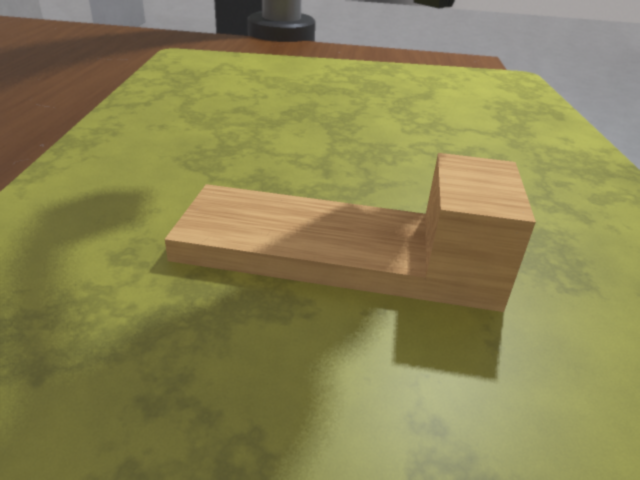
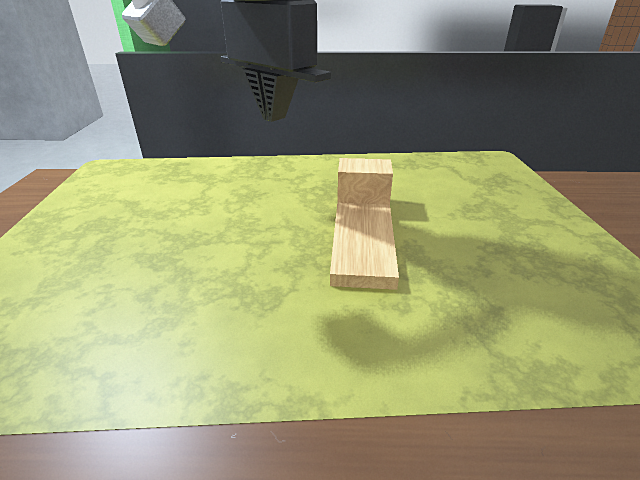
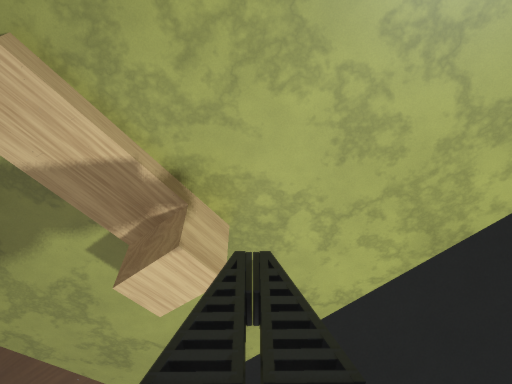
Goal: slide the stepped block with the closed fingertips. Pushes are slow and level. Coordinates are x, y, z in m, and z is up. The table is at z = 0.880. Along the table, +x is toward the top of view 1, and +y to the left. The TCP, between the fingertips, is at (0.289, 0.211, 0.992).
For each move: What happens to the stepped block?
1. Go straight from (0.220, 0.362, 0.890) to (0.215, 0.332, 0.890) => It slides along with almost no turn.
